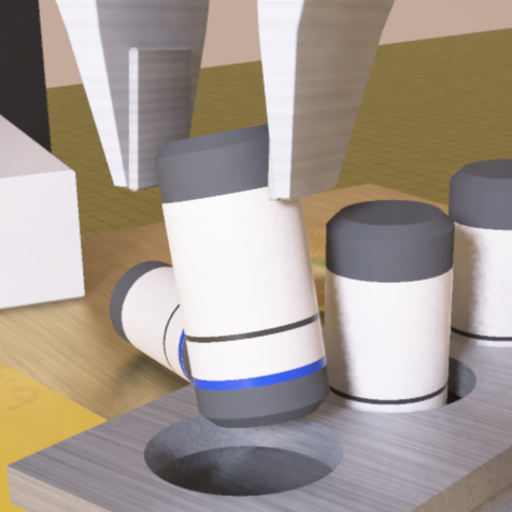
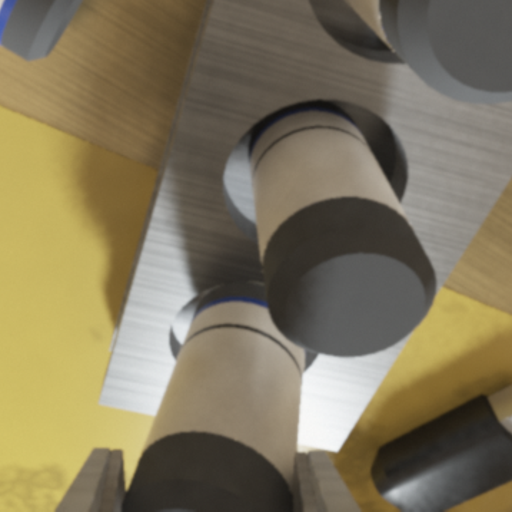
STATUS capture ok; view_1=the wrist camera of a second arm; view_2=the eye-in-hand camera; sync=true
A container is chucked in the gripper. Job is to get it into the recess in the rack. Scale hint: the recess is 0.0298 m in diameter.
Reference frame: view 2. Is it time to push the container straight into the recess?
Not yet. Tilt the container's rear end 11.2 degrees to the right and 7.6 degrees further from the camera, pivoting on its leading end. Shift the container 7.5 mm further from the camera. Then guide it straight in.
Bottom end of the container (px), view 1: (266, 413)
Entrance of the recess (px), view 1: (243, 450)
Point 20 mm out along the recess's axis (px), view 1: (240, 323)
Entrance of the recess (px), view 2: (245, 341)
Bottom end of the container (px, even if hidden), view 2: (250, 323)
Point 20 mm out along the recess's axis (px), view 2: (252, 435)
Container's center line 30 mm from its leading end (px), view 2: (218, 465)
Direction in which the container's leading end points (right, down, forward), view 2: [0.22, -0.37, 0.90]
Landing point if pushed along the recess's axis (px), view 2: (249, 311)
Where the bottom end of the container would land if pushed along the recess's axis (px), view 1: (266, 430)

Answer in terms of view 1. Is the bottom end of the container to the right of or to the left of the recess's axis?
Right

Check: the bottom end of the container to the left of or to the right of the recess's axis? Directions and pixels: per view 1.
Right
